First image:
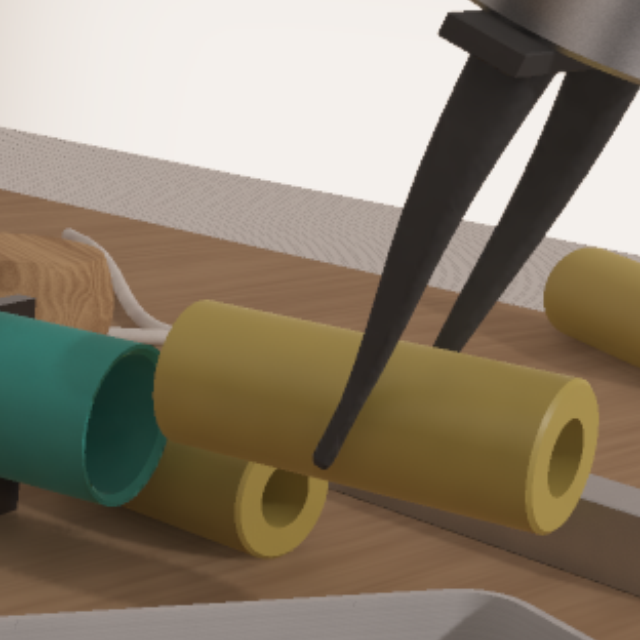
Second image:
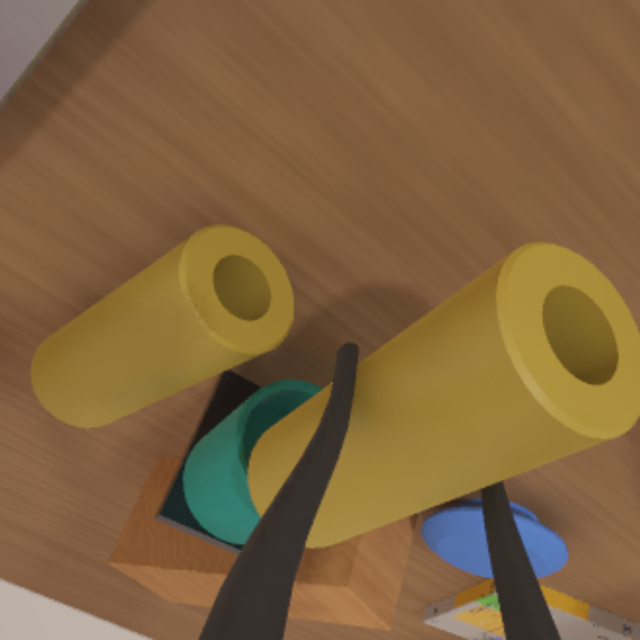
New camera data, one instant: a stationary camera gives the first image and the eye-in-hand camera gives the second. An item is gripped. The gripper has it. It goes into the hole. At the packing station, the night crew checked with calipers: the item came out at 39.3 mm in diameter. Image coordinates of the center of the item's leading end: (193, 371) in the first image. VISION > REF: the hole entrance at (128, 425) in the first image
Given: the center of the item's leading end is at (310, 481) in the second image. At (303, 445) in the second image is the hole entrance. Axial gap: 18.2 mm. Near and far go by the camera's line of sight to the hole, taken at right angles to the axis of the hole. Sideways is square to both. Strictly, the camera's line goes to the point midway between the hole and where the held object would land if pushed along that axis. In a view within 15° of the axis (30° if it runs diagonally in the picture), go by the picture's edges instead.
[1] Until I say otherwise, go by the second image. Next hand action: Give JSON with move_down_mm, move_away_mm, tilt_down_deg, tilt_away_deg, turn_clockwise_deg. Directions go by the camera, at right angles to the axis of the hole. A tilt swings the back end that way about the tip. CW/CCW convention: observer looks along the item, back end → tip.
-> {"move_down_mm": -10.8, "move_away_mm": 15.7, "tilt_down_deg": 0, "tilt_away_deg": 0, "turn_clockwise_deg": 0}
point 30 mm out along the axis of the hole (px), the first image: (222, 449)
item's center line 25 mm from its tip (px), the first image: (273, 390)
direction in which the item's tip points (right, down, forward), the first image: [-0.78, -0.25, 0.58]
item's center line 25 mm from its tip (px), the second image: (353, 457)
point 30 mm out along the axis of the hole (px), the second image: (348, 415)
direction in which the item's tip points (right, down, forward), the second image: [-0.58, 0.33, 0.75]
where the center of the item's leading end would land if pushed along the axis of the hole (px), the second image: (284, 495)
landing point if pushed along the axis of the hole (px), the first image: (136, 358)
